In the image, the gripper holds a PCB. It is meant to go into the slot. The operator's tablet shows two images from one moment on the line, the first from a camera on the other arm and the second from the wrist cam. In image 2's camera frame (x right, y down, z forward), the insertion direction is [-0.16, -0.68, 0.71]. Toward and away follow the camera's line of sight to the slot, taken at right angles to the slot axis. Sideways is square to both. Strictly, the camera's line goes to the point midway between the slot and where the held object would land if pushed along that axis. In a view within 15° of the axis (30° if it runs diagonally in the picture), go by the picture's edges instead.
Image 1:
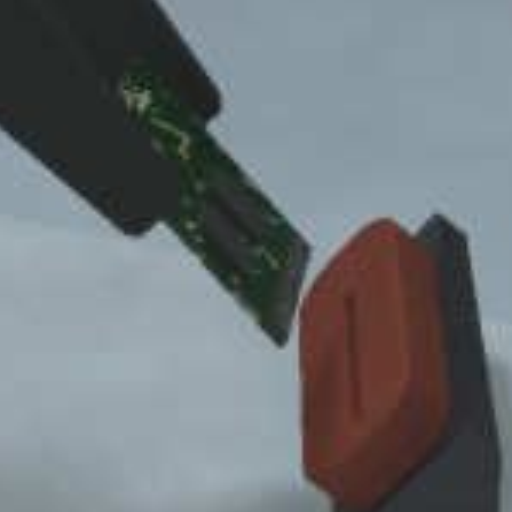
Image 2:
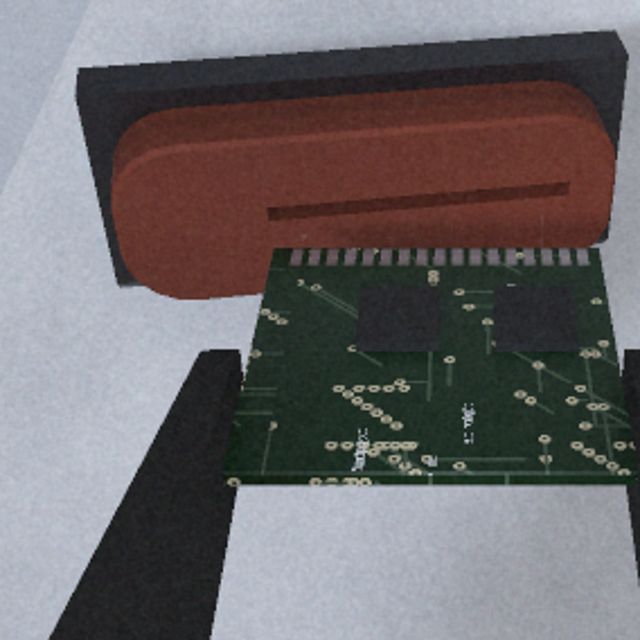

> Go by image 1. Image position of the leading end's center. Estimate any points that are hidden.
[297, 296]

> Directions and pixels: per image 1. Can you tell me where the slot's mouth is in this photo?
[353, 355]

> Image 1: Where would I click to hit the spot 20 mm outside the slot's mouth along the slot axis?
[252, 279]

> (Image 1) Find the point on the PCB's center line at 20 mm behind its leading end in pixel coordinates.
[207, 197]

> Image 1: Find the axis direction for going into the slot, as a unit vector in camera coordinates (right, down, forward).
[0.78, 0.52, 0.35]

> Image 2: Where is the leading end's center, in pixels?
[436, 253]

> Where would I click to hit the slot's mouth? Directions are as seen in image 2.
[420, 201]

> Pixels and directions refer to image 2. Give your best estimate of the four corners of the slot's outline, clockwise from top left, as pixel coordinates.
[266, 207], [569, 181], [568, 195], [268, 221]

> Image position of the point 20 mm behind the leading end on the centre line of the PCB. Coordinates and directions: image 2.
[433, 353]

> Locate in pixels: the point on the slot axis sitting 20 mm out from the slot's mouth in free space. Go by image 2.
[445, 305]

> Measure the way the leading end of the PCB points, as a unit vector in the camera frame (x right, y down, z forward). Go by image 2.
[0.00, -0.59, 0.81]

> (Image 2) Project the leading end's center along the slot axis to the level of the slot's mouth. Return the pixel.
[420, 187]

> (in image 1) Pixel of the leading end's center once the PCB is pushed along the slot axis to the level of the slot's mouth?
[362, 346]

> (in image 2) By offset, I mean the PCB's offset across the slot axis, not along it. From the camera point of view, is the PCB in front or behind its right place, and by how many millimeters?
In front, 2.0 mm

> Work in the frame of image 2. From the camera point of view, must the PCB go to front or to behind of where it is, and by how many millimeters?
To behind, 2.0 mm

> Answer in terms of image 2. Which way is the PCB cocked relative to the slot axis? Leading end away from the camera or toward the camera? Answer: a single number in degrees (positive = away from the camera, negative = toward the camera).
9

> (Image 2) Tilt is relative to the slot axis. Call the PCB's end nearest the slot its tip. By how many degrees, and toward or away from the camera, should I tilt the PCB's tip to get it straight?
9 degrees, toward the camera.

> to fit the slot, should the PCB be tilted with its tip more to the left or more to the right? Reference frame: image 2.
left

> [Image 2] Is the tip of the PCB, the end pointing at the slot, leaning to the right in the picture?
Yes
